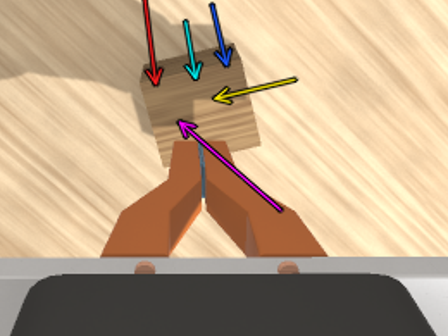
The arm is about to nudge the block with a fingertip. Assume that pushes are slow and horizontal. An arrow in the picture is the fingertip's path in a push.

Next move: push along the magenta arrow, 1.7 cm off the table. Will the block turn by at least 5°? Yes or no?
Yes
